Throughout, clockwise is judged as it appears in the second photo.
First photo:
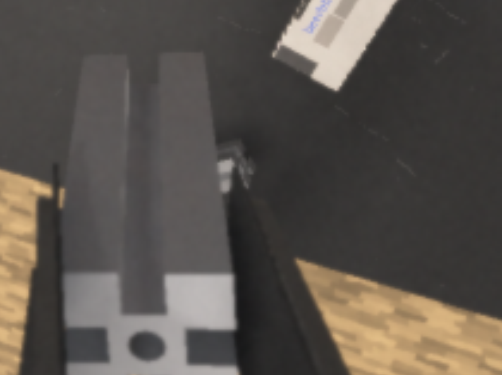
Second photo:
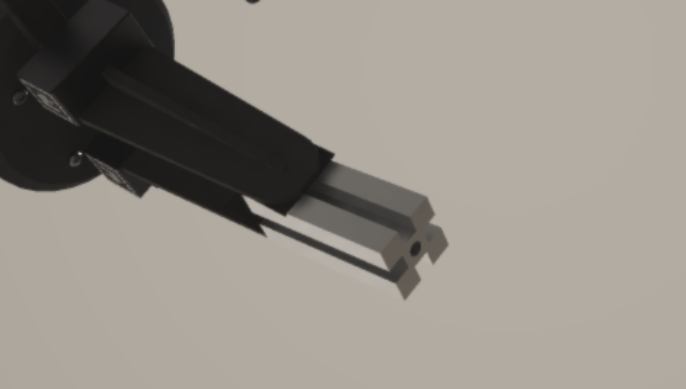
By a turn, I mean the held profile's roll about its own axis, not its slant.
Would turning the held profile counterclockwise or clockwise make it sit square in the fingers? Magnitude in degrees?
7° counterclockwise

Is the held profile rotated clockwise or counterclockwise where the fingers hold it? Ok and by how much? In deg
7° clockwise
